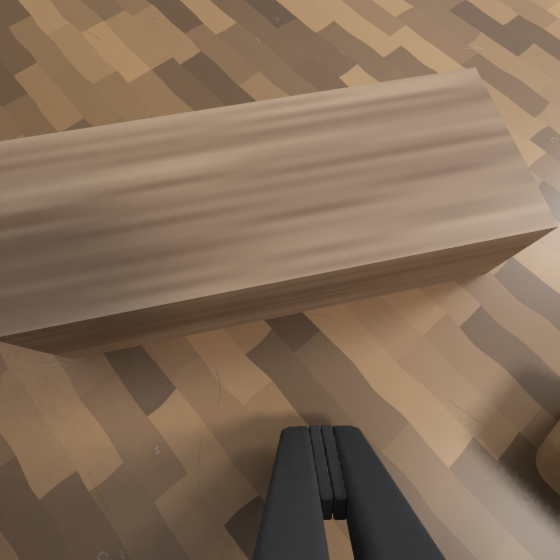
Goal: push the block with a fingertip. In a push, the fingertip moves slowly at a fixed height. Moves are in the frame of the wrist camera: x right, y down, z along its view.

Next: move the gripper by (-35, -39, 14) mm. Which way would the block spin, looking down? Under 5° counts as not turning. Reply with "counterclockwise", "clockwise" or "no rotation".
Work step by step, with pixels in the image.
The push goes from (319, 434) to (183, 264).
In the image, it goes mostly up.
The center of mass is at (270, 215). Projected to the push's height, it's at (270, 231).
The push's line passes left of the center of mass.
Pushing up, left of the center of mass, turns it clockwise.
Answer: clockwise

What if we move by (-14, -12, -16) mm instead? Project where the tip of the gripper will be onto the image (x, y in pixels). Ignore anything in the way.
(253, 405)

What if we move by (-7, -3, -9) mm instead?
(289, 436)

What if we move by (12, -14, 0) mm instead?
(373, 373)

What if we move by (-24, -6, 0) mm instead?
(215, 405)

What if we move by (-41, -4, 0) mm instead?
(141, 418)
